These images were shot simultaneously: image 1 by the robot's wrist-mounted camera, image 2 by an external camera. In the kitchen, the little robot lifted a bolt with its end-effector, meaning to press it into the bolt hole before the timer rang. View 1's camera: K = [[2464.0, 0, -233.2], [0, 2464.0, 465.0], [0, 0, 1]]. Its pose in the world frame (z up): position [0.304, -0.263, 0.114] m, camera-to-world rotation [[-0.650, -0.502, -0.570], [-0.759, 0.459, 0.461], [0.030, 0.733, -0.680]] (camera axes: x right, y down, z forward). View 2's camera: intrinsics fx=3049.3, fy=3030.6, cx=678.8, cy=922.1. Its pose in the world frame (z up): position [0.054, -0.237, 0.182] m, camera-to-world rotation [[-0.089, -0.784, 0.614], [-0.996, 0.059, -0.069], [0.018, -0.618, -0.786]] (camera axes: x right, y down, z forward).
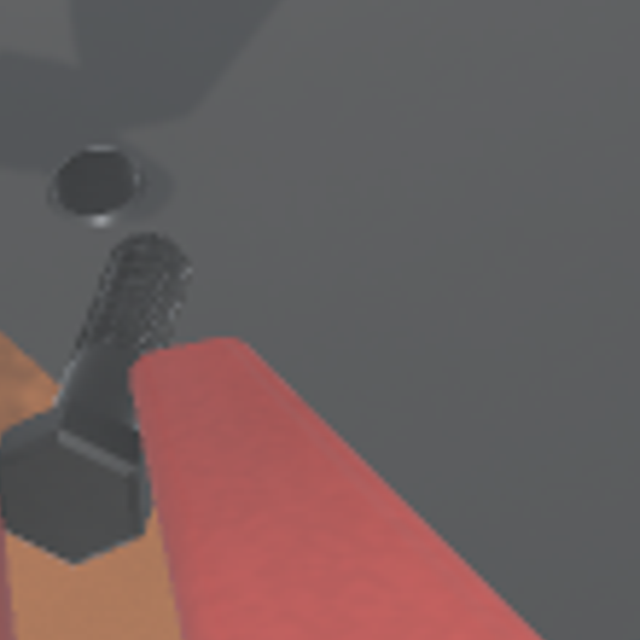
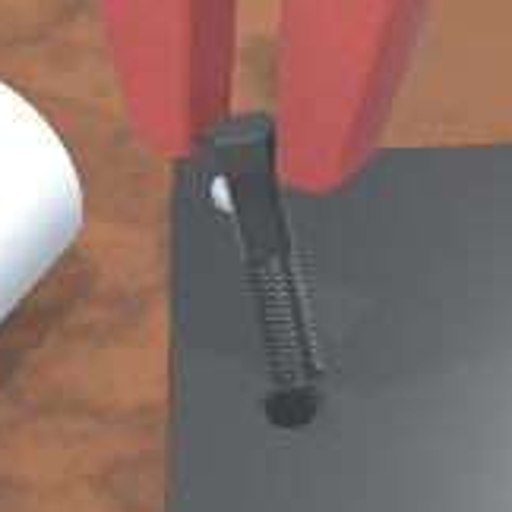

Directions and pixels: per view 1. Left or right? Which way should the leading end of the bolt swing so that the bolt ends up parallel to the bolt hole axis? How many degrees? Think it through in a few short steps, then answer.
Leading end at [150, 266]
10 mm back along its center line: [109, 379]
If it were straight, that would be at [179, 415]
The difference has a component of 62.1 px left
At about 22.37 px/mm, that's 62.1 / 22.37 = 2.8 mm
Its tail end leans asin(2.8 / 10) = 16° that way, so its leading end points right
So: 16° left
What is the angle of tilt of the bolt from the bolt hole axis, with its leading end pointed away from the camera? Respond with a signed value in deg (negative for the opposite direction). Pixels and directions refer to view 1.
15
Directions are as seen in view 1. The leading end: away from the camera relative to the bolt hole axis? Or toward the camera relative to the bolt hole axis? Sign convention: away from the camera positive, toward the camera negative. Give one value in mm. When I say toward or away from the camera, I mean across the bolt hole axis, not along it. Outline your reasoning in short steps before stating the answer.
View 1: leading end at [150, 266], bolt hole at [96, 188]
View 2: leading end at [298, 377], bolt hole at [290, 405]
Let g be the gap along the axis, d the offset away from view 1's camera, and s the offset to the right in view 1
s ≈ 1.8 mm
In view 1 it looks 4.2 mm out along the axis: 0.67 g + 0.75 d - 0.01 s = 4.2
In view 2 it looks 2.0 mm out along the axis: 0.74 g - 0.58 d - 0.34 s = 2.0
Solving: g = 4.7 mm, d = 1.5 mm
So: 1.5
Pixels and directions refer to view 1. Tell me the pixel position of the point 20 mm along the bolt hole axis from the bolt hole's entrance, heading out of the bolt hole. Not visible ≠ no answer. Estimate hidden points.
[151, 489]
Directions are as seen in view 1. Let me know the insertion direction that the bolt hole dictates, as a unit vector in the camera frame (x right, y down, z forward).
[-0.03, -0.73, 0.68]
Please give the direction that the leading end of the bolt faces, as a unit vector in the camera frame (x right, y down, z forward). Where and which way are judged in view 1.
[0.30, -0.57, 0.76]
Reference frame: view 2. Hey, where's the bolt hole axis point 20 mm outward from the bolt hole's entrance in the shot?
[267, 196]
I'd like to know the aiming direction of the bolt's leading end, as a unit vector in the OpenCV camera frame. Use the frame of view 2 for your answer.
[0.15, 0.84, 0.53]
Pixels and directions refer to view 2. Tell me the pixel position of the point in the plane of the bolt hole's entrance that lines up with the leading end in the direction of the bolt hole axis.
[303, 423]
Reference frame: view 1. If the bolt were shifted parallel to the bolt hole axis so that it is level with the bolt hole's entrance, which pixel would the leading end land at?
[137, 202]
